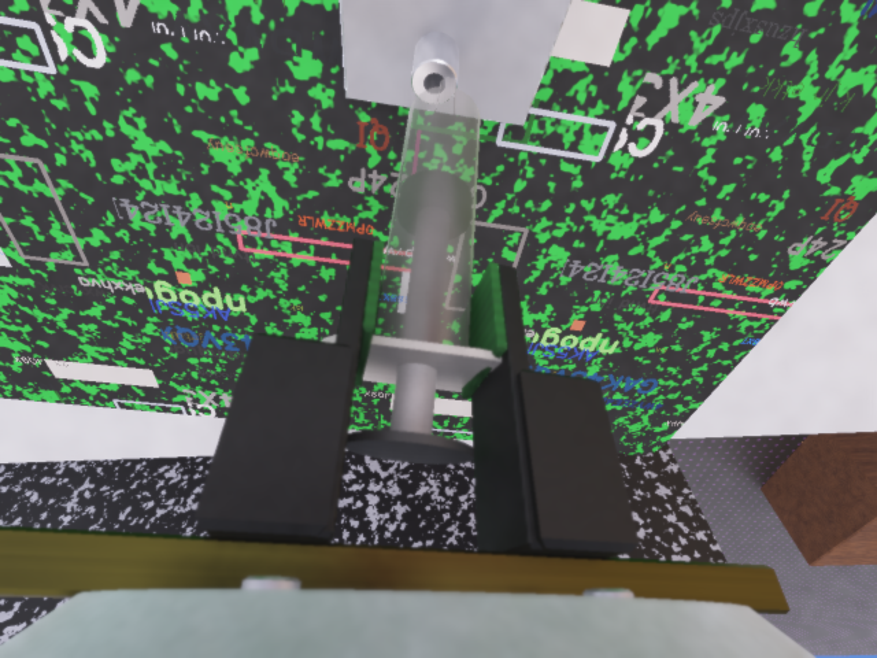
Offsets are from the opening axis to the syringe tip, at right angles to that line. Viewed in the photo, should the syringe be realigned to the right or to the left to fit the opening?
Left
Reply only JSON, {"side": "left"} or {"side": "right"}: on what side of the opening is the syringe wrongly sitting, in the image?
{"side": "right"}
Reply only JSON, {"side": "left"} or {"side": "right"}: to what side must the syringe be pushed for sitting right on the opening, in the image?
{"side": "left"}
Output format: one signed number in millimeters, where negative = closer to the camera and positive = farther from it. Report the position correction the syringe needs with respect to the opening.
2.4
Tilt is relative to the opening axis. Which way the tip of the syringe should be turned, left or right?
It should be turned to the left.
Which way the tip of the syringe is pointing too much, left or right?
It points too much to the right.
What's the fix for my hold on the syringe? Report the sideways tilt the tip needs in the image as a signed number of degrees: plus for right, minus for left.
-2°
